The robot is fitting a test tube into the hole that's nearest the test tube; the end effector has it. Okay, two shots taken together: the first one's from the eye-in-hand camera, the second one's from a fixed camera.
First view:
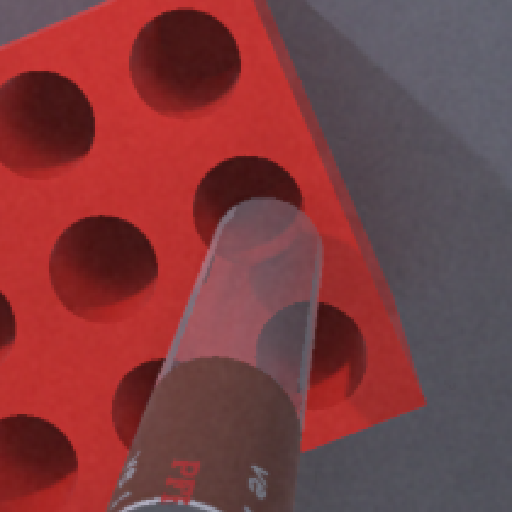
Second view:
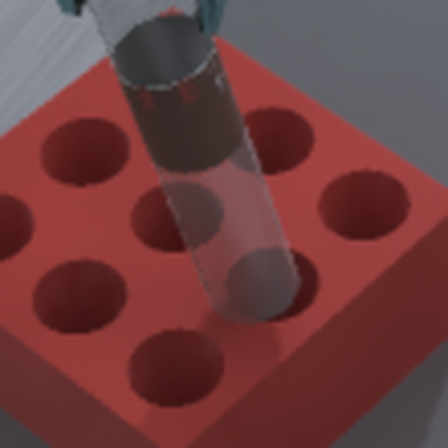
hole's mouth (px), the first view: (248, 210)
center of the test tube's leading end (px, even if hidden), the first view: (268, 248)
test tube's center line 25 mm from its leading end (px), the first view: (254, 302)
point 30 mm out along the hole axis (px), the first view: (244, 256)
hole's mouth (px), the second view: (272, 284)
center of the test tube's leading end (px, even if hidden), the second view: (254, 290)
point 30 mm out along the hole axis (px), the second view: (261, 222)
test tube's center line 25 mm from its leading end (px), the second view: (233, 236)
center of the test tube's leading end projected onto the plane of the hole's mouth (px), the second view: (257, 304)
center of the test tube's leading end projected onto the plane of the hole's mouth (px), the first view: (268, 238)
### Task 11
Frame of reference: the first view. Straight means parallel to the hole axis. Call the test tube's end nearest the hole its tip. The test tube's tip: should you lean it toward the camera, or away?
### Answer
away
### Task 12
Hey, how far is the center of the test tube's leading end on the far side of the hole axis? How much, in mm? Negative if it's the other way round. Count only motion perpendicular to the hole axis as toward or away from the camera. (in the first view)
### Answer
+7.0
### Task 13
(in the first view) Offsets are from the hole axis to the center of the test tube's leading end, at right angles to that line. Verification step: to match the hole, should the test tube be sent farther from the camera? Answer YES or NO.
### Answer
NO
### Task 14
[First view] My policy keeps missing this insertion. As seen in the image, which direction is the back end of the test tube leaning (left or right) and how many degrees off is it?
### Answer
Left, 6.3 degrees
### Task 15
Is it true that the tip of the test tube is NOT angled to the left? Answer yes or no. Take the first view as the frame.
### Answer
yes
